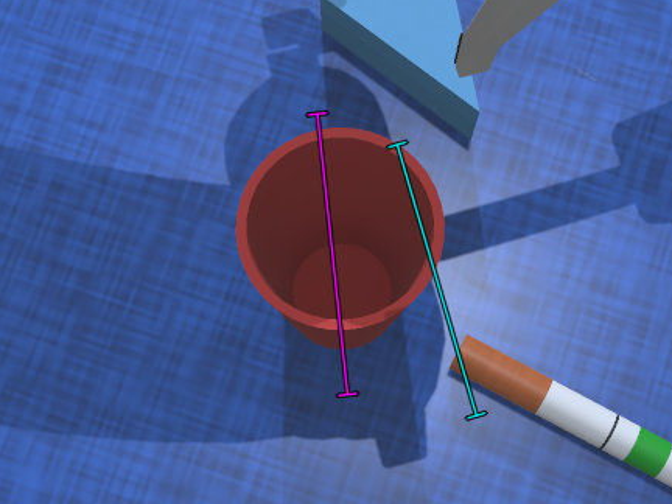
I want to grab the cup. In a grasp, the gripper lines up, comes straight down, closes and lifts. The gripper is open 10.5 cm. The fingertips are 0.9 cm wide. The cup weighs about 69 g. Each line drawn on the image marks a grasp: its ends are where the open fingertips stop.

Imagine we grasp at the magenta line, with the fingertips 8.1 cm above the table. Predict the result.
It's held firmly, and lifts cleanly.
